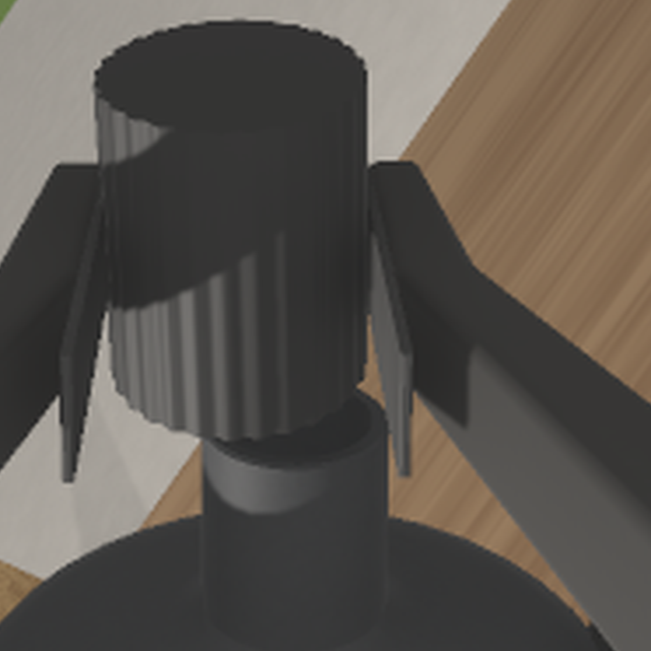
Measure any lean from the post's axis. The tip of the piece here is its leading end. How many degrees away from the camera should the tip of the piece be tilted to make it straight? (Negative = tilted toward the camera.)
-8.0°
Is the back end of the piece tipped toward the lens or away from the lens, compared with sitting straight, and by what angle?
Toward the lens, 8.0°
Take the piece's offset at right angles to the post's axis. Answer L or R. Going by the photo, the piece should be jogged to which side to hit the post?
R
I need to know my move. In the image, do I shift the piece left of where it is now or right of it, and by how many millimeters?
Right of it, 5.2 mm
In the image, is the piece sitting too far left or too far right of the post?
Left
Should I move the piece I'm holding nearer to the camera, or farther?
I should move it farther.
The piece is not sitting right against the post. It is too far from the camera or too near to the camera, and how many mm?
Too near to the camera, by 9.7 mm.
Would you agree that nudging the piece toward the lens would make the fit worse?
Yes
